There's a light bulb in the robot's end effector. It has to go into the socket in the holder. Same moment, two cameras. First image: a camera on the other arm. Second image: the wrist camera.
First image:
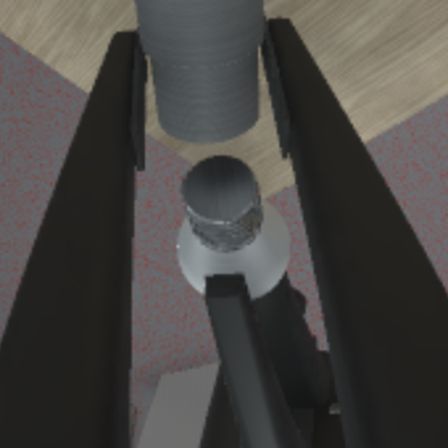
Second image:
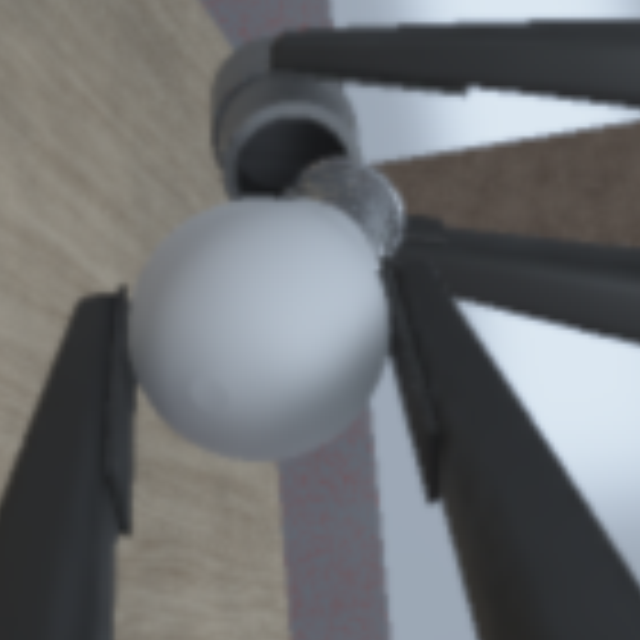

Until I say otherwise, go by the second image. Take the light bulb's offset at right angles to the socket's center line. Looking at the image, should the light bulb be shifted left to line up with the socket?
Yes
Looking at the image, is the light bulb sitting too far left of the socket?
No
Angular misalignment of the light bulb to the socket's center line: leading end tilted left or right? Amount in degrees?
right, 23°
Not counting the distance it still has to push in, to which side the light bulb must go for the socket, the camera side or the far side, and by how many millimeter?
To the camera side, 3 mm.
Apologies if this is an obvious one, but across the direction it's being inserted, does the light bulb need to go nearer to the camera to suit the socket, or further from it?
nearer
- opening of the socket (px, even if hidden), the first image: (208, 114)
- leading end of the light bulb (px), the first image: (219, 186)
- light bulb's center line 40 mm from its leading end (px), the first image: (235, 253)
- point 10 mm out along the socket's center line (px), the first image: (212, 152)
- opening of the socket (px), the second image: (293, 171)
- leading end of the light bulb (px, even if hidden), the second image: (347, 213)
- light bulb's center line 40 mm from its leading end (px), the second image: (244, 349)
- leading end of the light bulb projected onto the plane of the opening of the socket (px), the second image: (335, 180)
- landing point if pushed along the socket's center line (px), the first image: (214, 132)
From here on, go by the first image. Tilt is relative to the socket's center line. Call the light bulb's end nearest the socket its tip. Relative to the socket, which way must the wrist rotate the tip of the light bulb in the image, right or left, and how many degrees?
Right, 4 degrees
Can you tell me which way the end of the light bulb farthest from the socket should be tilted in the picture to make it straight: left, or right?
Left
